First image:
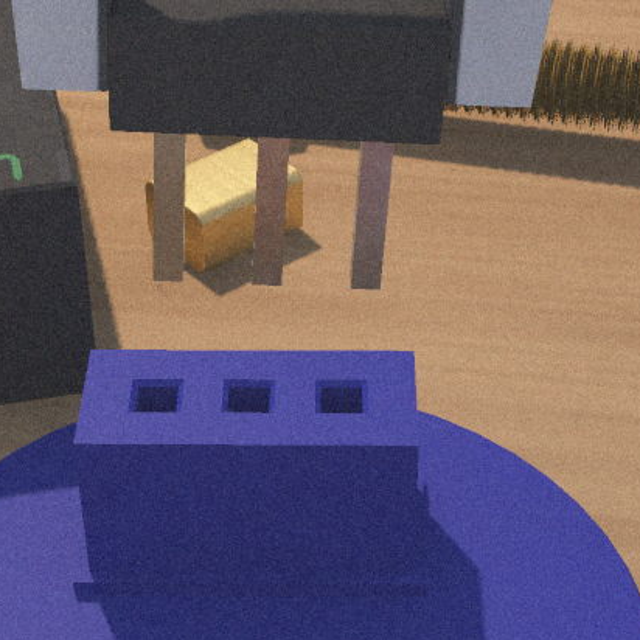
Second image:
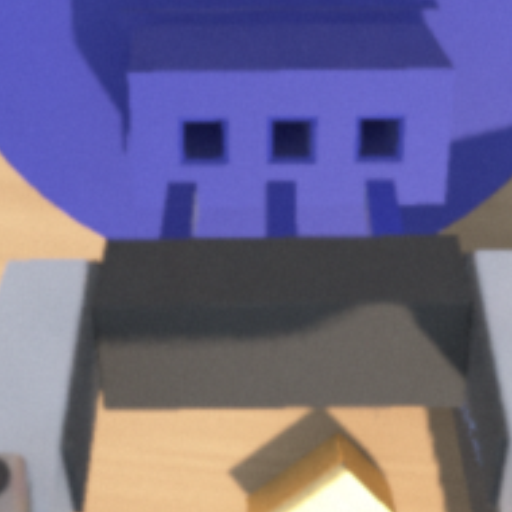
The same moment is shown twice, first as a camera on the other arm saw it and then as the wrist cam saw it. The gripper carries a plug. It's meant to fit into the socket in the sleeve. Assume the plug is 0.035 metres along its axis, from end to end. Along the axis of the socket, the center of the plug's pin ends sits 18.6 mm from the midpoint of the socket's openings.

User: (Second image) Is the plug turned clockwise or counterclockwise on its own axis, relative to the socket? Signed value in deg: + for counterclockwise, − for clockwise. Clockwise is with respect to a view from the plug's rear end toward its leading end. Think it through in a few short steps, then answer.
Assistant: Across its leading end, its midline runs from (168, 195) to (393, 192)
Matched to the socket, that would run from (168, 192) to (393, 195)
So it's rolled about 2° counterclockwise
Final answer: +2

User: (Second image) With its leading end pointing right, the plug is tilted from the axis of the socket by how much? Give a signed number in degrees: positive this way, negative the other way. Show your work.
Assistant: Leading end at (281, 193)
30 mm back along its center line: (282, 330)
If it were straight, that would be at (301, 307)
The difference has a component of 23.0 px left
At about 9.78 px/mm, that's 23.0 / 9.78 = 2.4 mm
Its rear end leans asin(2.4 / 30) = 5° that way, so its leading end points right
Final answer: +5

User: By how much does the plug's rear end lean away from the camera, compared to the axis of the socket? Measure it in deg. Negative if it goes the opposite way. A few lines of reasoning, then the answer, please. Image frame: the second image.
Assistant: If it were straight, the plug would be seen about 23° from end-on
It's seen about 28° from end-on
Its rear end leans 28 - 23 = 5° farther from the camera, so its leading end points closer to the camera
Final answer: +5

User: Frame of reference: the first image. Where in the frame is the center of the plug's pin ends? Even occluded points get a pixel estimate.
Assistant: (266, 277)

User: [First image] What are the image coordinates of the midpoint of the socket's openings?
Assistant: (248, 395)

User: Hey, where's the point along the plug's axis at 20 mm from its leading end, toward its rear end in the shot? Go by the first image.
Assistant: (274, 127)

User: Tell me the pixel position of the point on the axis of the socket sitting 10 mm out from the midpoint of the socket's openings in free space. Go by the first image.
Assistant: (246, 334)

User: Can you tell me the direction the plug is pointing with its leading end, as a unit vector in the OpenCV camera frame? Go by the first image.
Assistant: [-0.04, 0.82, 0.58]

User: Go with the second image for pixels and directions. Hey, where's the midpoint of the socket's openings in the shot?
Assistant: (291, 140)

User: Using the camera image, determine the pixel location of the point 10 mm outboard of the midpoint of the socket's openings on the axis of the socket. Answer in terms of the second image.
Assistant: (297, 167)

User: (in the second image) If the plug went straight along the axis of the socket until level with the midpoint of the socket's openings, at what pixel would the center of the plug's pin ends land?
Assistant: (271, 141)

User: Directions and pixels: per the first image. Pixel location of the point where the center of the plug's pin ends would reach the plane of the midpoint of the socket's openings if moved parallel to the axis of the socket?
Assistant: (270, 395)
